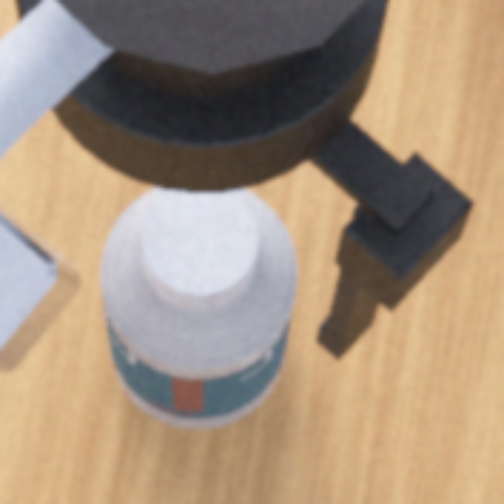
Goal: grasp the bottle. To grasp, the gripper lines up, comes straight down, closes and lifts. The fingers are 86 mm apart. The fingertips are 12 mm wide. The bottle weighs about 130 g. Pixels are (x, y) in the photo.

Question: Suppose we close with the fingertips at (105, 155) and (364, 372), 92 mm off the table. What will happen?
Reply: It's held firmly, and lifts cleanly.
